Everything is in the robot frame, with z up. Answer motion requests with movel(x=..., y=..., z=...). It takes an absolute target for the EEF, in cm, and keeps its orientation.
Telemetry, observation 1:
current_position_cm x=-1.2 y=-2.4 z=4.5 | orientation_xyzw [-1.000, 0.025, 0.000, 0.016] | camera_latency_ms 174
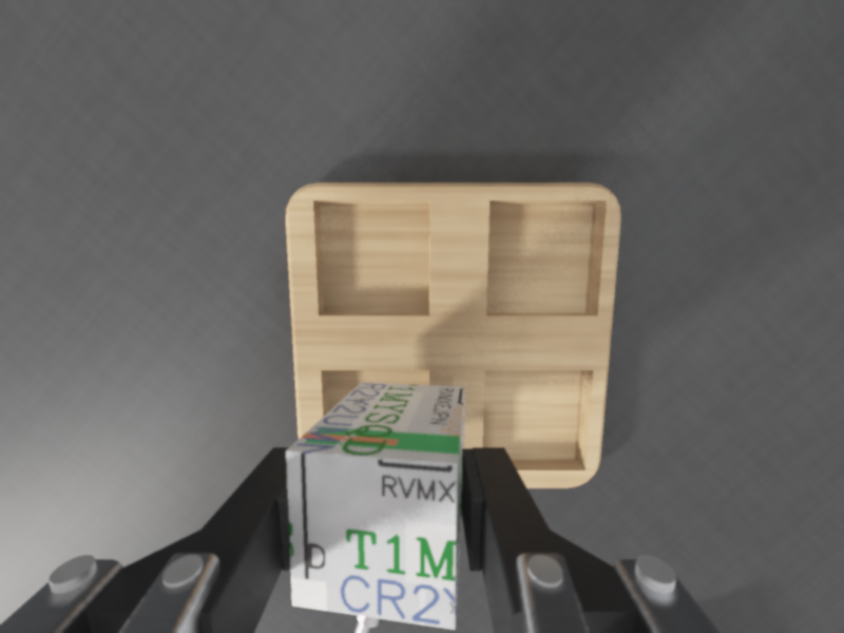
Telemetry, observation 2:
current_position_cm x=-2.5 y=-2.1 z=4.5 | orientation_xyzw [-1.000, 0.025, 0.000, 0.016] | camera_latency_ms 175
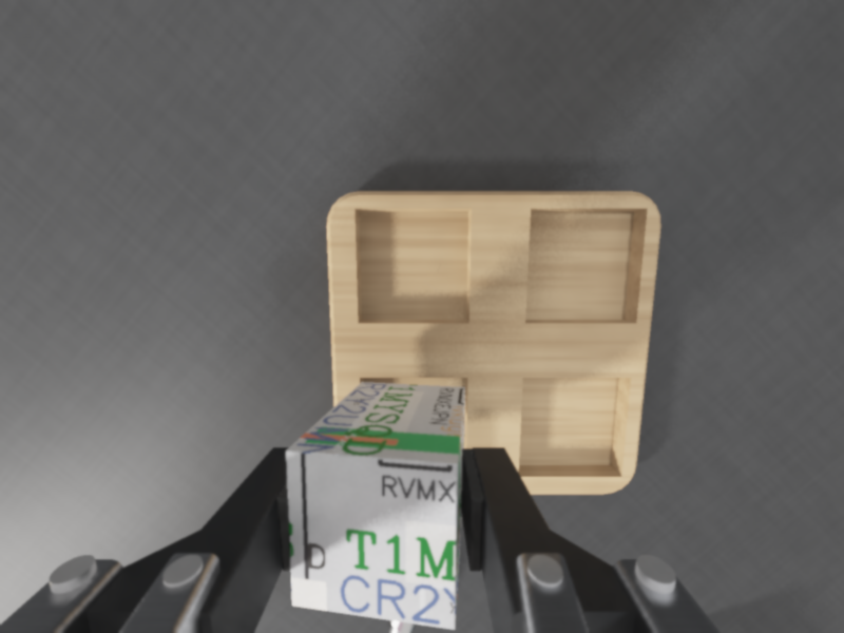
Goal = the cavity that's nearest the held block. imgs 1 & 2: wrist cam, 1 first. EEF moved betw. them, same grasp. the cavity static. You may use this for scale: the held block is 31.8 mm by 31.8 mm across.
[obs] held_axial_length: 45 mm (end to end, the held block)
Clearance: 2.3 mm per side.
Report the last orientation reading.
[-1.000, 0.025, 0.000, 0.016]
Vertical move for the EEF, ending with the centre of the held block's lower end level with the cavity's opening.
movel(x=-2.5, y=-2.1, z=3.2)
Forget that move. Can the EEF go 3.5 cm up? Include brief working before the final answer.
Now at x=-2.5 y=-2.1 z=4.5
Move by x=0.0 y=0.0 z=3.5
x: -2.5 + 0.0 = -2.5
y: -2.1 + 0.0 = -2.1
z: 4.5 + 3.5 = 8.0
So: movel(x=-2.5, y=-2.1, z=8.0)
